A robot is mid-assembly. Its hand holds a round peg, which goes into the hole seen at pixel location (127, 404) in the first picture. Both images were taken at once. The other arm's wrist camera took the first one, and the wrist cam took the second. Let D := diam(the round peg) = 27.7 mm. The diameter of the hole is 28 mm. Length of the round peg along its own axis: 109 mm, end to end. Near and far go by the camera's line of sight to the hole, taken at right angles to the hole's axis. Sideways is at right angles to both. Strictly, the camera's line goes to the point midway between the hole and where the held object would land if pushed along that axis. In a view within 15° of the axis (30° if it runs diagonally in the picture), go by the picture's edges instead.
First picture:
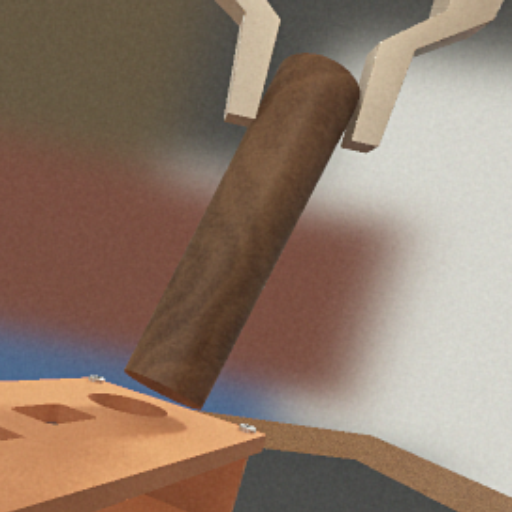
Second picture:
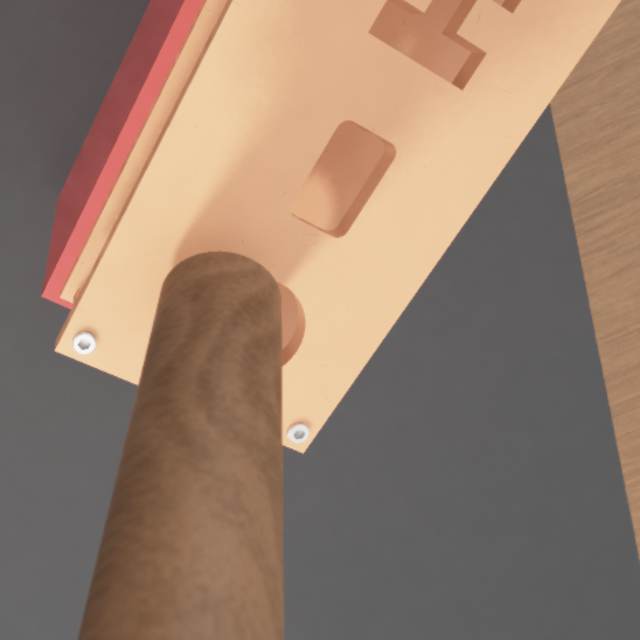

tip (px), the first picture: (162, 390)
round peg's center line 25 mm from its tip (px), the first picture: (198, 320)
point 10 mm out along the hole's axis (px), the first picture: (134, 376)
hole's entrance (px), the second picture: (250, 330)
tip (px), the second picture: (220, 302)
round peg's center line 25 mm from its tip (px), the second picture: (211, 377)
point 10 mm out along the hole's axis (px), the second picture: (260, 347)
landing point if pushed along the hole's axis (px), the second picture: (212, 287)
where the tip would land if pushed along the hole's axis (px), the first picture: (155, 418)

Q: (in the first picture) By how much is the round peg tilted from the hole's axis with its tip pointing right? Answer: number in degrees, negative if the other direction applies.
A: -14

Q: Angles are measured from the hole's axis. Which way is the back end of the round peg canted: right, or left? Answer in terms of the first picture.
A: It's canted right.

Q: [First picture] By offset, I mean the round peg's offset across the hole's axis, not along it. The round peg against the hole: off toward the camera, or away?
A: toward the camera

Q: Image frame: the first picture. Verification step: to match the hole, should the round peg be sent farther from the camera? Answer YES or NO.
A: YES

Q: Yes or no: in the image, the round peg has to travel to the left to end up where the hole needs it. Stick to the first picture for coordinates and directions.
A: Yes

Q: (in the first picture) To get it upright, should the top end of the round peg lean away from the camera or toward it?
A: toward

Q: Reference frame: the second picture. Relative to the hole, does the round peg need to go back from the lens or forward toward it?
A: Back from the lens, 15 mm.

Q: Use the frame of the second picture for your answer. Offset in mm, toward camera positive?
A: 15 mm
